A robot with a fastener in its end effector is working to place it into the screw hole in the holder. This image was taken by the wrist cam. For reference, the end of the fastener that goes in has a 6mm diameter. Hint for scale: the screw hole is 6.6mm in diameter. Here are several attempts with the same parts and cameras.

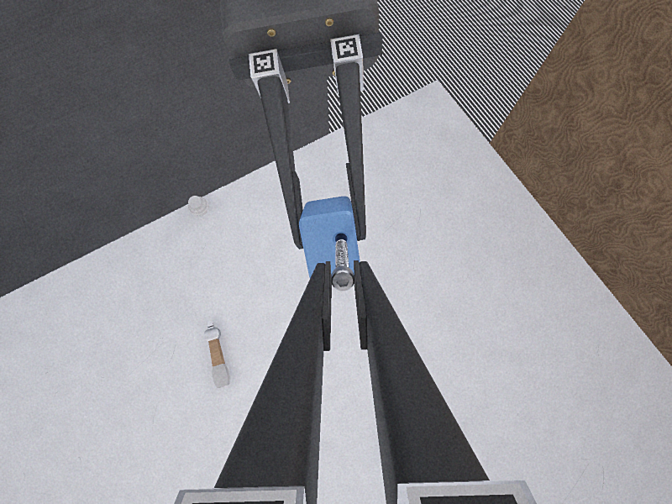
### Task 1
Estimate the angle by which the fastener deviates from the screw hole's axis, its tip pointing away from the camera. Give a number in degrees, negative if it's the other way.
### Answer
0
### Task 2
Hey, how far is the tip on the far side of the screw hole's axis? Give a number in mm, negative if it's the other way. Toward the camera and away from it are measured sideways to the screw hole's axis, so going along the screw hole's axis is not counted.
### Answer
0.0
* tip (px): [341, 244]
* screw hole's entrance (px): [341, 239]

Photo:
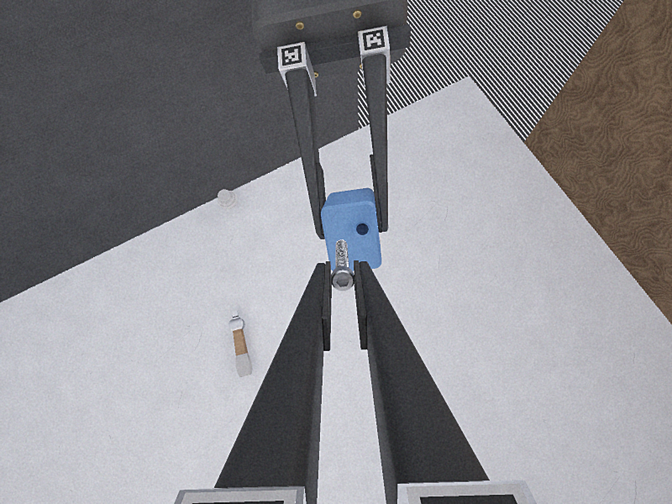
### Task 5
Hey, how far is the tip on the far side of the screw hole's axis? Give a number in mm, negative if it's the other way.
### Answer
5.6
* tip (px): [341, 244]
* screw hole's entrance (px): [362, 230]

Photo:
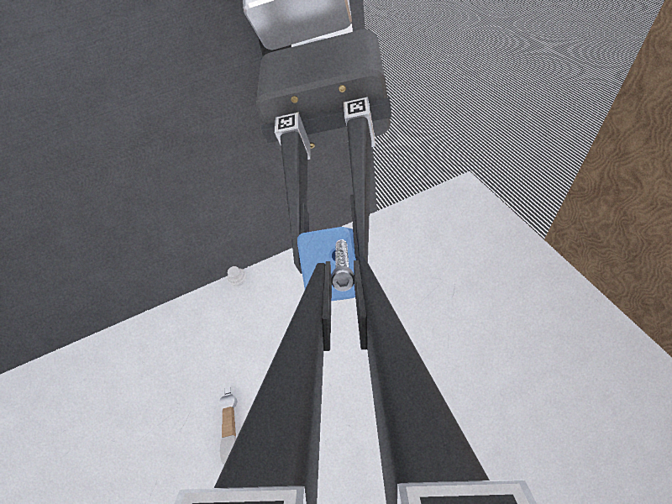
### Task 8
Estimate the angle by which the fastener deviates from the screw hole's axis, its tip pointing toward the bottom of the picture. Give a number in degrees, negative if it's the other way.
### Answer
-19
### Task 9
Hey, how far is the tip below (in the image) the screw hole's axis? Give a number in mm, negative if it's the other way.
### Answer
-6.0
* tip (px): [341, 244]
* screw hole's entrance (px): [337, 255]
